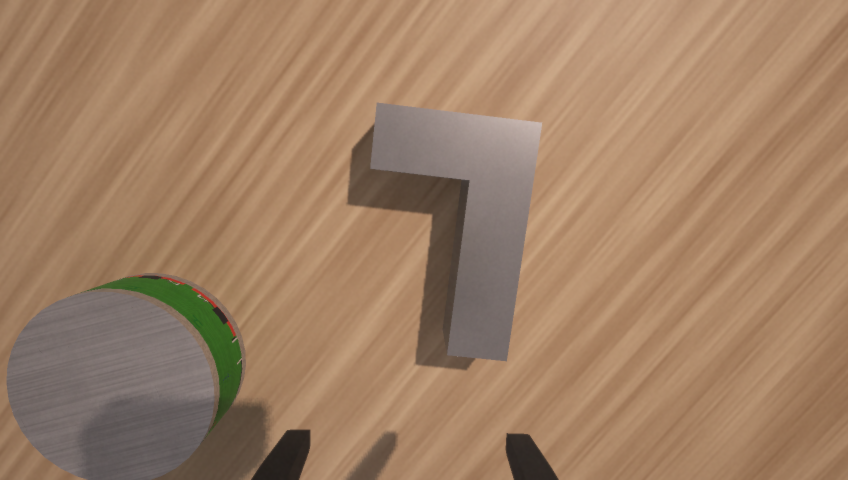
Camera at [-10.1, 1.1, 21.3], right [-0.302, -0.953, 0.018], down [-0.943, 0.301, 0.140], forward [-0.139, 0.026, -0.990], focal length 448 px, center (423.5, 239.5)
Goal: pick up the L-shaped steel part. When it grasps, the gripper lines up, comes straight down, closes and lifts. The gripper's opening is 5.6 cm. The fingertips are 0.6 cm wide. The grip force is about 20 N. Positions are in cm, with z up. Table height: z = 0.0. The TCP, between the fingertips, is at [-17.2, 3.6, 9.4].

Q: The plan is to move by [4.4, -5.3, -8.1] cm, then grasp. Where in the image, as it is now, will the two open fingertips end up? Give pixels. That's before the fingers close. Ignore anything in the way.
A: [431, 211] and [555, 214]

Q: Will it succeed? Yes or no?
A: Yes

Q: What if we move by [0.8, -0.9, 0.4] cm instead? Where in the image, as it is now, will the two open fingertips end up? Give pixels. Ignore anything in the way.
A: [328, 409] and [531, 413]

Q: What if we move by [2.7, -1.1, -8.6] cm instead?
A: [355, 274] and [475, 277]

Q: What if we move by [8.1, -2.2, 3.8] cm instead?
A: [223, 117] and [542, 128]
